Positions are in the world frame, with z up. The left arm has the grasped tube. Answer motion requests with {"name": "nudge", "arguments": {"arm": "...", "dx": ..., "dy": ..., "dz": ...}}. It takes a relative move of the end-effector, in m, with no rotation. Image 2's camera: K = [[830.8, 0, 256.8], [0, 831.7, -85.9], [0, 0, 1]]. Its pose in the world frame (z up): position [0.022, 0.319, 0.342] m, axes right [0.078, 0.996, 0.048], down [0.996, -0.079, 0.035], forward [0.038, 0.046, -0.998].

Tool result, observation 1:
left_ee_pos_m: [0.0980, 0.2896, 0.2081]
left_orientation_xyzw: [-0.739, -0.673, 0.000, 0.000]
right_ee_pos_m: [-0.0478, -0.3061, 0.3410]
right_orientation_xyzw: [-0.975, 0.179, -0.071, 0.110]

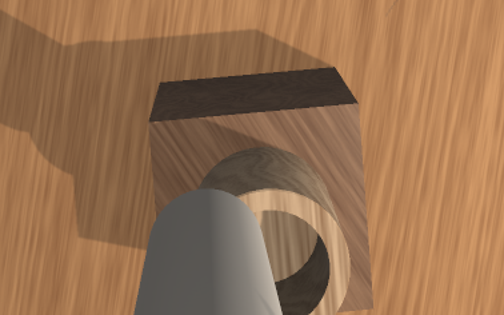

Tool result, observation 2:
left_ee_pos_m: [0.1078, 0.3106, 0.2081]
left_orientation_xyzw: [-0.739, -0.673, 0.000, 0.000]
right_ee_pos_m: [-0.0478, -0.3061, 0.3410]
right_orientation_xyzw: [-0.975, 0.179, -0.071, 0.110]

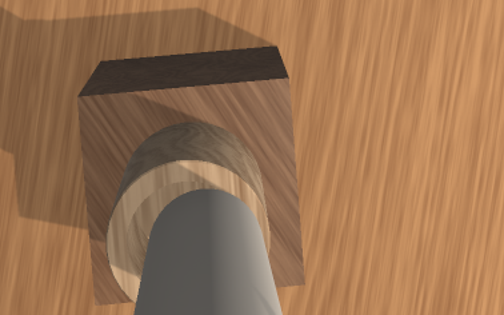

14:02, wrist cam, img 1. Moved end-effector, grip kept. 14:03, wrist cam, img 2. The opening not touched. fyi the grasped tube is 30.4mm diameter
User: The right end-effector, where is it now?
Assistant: [-0.0478, -0.3061, 0.3410]

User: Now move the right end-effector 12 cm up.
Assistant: {"name": "nudge", "arguments": {"arm": "right", "dx": 0.0000, "dy": 0.0000, "dz": 0.1200}}

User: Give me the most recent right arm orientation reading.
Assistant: [-0.975, 0.179, -0.071, 0.110]

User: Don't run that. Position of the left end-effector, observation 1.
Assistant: [0.0980, 0.2896, 0.2081]
